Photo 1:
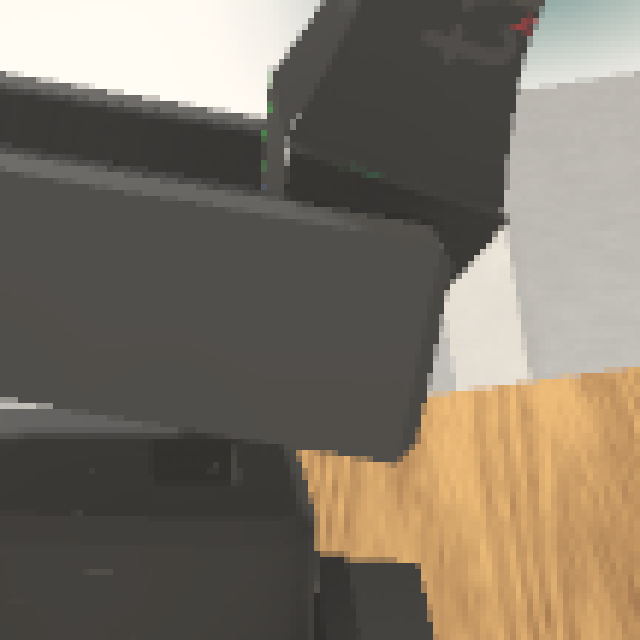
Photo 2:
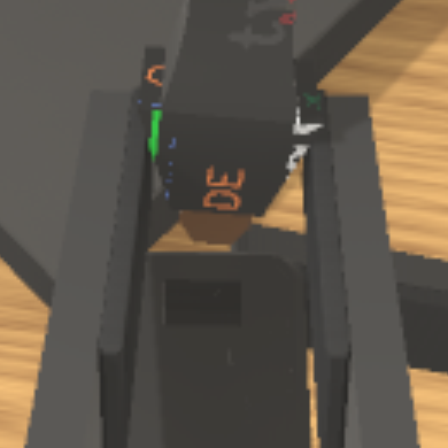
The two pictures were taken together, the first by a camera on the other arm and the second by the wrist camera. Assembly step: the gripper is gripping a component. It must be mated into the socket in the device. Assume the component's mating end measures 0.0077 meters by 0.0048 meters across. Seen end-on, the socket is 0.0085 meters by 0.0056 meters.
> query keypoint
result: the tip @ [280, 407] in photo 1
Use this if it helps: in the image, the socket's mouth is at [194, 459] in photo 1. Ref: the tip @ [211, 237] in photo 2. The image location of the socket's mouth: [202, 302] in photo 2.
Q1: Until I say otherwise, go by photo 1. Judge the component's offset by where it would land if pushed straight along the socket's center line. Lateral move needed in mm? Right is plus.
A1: -5.4 mm
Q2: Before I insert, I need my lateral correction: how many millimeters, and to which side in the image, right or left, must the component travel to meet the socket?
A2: 5.4 mm, left
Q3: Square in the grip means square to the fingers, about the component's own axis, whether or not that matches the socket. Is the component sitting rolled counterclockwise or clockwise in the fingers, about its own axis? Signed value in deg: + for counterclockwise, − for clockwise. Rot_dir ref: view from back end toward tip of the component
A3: 1
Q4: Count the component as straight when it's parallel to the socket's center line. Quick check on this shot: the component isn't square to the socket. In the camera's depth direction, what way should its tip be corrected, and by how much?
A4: Toward the camera, 4°
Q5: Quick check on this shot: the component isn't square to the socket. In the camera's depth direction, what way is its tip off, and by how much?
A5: Away from the camera, 4°
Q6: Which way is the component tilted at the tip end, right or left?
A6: Left
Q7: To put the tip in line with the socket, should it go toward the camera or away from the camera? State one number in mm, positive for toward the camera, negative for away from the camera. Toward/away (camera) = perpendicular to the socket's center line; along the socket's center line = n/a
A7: -0.5
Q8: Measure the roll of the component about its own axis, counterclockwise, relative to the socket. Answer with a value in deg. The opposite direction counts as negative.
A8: 0
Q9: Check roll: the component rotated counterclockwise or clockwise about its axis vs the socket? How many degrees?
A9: 0°
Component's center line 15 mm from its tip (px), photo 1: [359, 196]
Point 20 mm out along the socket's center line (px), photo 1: [204, 157]
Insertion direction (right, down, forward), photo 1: [-0.03, 0.99, 0.14]
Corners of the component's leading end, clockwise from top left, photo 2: [194, 228], [229, 231], [229, 245], [193, 242]
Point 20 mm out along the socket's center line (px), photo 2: [202, 177]
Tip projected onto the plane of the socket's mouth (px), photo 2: [211, 259]
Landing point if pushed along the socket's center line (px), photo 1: [278, 466]
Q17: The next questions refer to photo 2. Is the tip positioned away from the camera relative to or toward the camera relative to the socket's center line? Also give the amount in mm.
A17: Away, 5.4 mm
